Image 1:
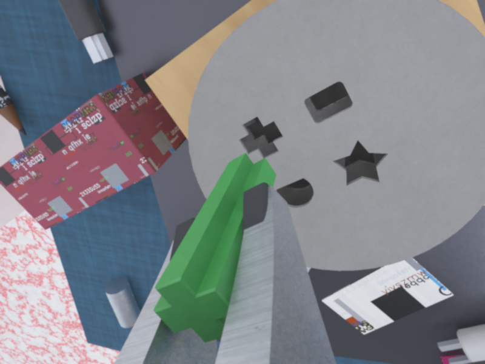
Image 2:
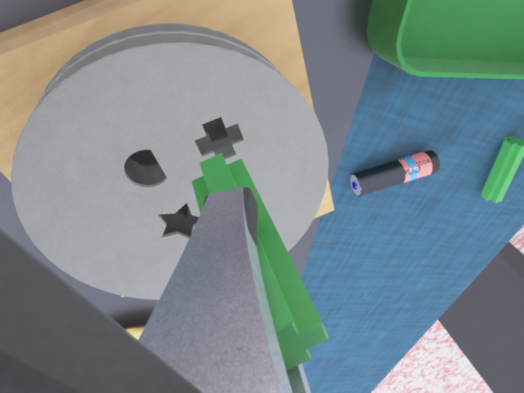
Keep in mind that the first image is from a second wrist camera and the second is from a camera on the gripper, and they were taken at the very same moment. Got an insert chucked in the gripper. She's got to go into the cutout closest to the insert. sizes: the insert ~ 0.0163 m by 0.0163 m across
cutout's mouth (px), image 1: (260, 138)
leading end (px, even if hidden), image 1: (250, 176)
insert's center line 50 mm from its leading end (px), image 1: (205, 283)
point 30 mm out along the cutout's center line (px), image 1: (244, 175)
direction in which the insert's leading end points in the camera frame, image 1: [0.21, -0.47, 0.86]
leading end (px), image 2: (220, 177)
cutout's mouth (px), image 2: (219, 140)
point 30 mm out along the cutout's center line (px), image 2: (237, 187)
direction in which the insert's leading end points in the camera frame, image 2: [-0.30, -0.59, 0.75]
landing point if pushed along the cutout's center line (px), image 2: (208, 141)
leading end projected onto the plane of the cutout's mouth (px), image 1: (262, 147)
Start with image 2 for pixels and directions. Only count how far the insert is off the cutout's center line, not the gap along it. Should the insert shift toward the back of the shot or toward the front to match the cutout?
Toward the back
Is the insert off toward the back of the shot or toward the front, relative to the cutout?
Toward the front
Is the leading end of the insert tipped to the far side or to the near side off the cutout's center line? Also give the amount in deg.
near side, 1 deg
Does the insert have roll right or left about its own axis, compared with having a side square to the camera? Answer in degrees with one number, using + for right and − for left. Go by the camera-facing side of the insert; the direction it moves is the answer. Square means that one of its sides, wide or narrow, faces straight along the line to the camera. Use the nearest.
-5
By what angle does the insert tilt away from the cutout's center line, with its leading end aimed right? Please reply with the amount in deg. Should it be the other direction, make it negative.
-2
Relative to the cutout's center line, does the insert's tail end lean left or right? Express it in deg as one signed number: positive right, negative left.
2
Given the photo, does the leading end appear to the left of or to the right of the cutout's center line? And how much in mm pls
left, 3.8 mm
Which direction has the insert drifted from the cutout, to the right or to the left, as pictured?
It has drifted to the left.
